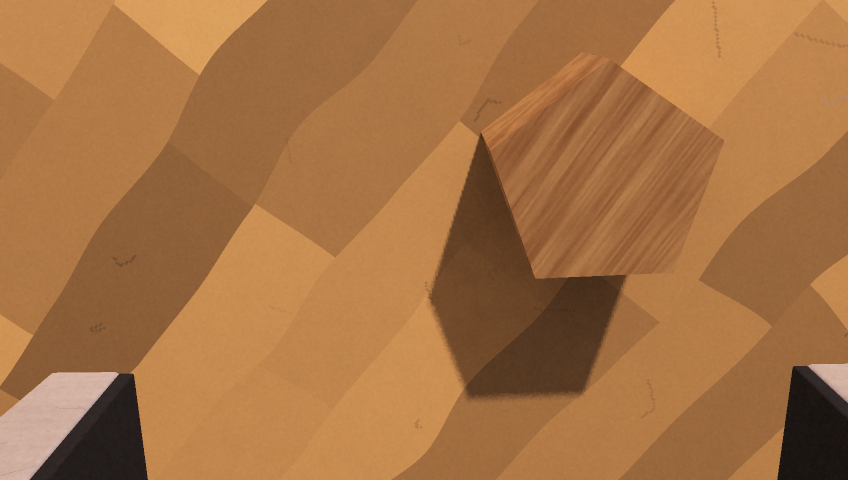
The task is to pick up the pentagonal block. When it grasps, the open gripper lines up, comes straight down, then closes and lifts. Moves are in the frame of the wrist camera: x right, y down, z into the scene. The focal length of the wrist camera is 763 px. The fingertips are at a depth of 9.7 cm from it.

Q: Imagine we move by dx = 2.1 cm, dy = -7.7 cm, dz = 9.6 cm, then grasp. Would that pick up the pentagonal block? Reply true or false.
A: false
